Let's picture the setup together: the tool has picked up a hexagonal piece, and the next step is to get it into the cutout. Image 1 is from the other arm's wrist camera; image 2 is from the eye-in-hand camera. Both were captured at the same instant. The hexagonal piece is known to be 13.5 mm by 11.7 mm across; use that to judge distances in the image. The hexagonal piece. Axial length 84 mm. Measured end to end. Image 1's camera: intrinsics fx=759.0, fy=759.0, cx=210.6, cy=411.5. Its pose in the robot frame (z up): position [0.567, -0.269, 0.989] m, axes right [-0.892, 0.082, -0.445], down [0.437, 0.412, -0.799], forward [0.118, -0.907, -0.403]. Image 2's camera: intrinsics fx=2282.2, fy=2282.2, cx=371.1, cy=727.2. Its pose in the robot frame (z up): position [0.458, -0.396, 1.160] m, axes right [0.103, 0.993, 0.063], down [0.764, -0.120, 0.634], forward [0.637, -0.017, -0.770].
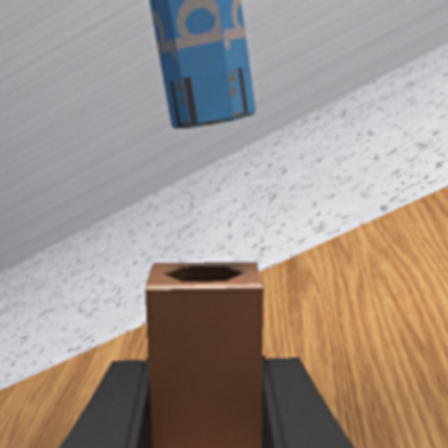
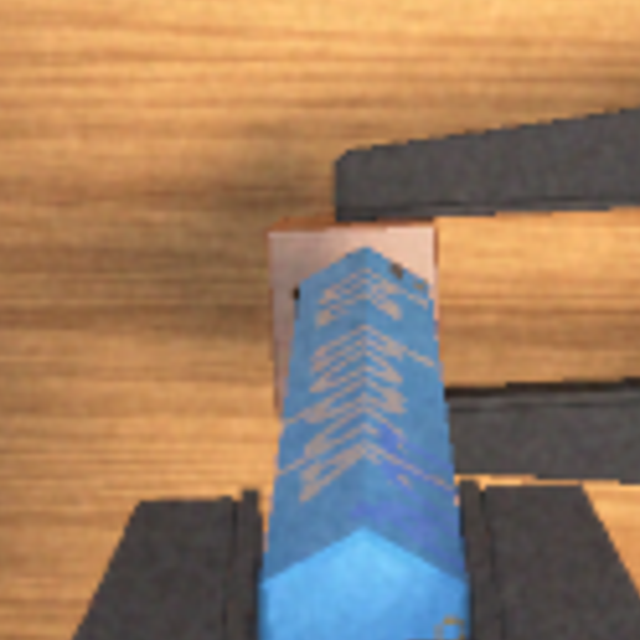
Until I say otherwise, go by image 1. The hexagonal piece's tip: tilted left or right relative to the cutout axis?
Right

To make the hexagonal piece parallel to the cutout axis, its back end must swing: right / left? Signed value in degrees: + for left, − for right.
-9

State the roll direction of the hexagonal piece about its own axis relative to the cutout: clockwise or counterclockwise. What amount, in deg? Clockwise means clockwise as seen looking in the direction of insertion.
Clockwise, 3 degrees
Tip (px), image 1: (214, 122)
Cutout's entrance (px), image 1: (204, 273)
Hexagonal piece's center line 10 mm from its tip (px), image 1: (203, 53)
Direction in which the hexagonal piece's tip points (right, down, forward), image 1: [0.17, 0.90, 0.39]
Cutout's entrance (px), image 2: (355, 322)
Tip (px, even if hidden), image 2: (365, 318)
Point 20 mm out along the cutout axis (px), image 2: (354, 337)
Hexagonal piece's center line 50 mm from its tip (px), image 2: (364, 473)
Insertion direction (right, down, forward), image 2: [0.00, -0.24, 0.97]
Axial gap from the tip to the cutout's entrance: 24.2 mm
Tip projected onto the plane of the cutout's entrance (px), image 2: (365, 302)
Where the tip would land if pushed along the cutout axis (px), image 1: (215, 274)
